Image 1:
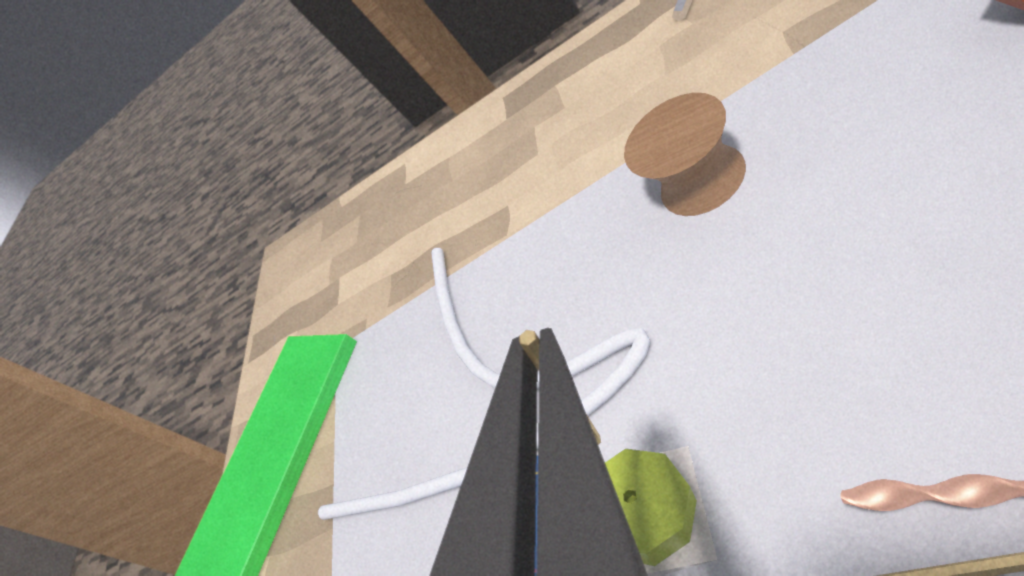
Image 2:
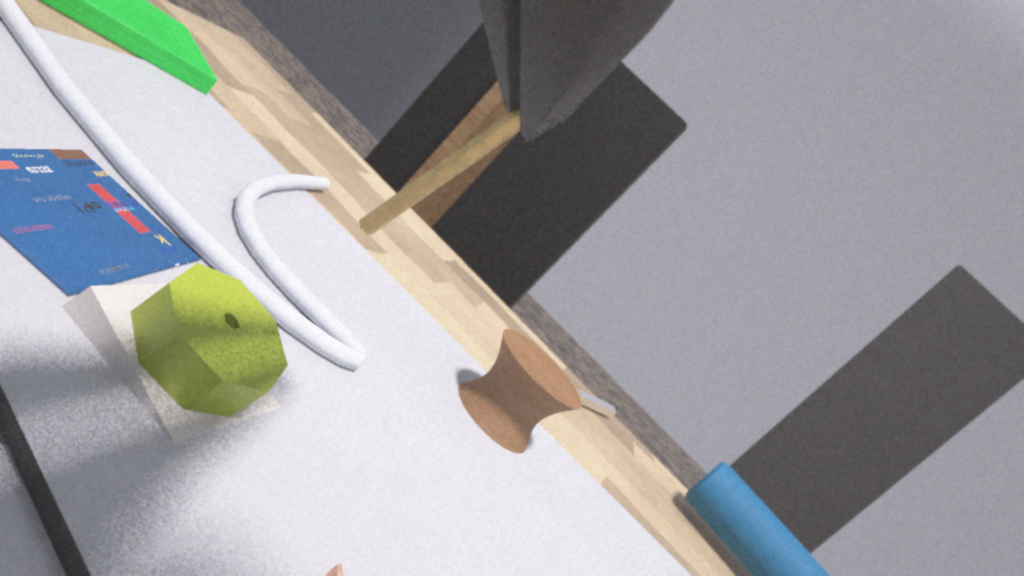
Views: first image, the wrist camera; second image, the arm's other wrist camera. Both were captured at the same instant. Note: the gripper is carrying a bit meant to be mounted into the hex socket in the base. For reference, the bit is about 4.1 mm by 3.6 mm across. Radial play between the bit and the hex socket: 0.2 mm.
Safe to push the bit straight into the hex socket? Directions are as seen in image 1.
Yes. It's lined up and straight, so push it straight in.
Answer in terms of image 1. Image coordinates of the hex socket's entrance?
[629, 496]
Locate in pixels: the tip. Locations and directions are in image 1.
[594, 441]
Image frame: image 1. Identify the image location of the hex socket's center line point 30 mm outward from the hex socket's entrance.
[602, 454]
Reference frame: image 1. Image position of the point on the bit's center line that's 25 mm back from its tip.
[565, 395]
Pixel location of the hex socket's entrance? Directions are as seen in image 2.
[232, 320]
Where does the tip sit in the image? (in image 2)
[364, 228]
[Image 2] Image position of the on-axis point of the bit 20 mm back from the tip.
[439, 175]
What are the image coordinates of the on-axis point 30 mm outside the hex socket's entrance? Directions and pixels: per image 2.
[334, 248]
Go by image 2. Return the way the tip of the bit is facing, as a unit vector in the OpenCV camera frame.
[-0.82, 0.53, 0.23]
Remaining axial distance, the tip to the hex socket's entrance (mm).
38.4 mm
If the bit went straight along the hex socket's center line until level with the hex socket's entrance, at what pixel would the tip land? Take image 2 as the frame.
[232, 321]
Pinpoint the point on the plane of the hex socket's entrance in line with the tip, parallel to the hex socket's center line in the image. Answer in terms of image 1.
[630, 496]
